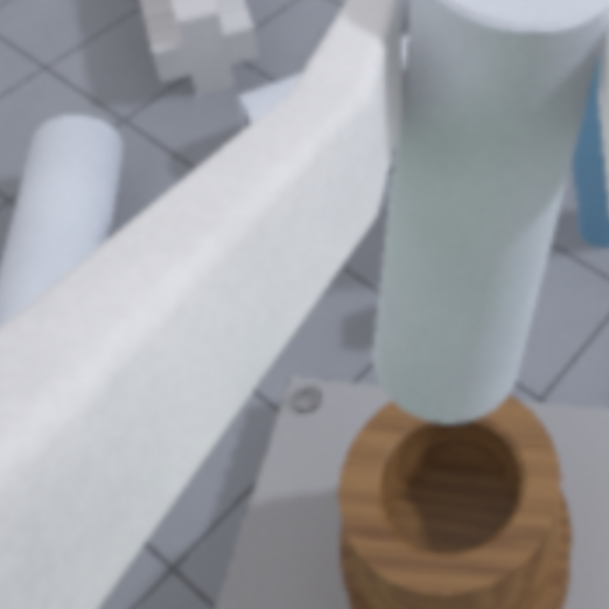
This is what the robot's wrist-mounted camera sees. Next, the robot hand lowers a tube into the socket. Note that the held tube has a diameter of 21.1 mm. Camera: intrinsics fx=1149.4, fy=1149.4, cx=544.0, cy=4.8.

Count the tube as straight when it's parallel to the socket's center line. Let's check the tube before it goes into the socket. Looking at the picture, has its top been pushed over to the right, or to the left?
Right
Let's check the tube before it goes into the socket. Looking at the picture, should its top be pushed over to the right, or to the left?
Left
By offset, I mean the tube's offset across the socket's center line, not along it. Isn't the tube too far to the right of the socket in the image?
Yes
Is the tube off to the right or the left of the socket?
It's off to the right.
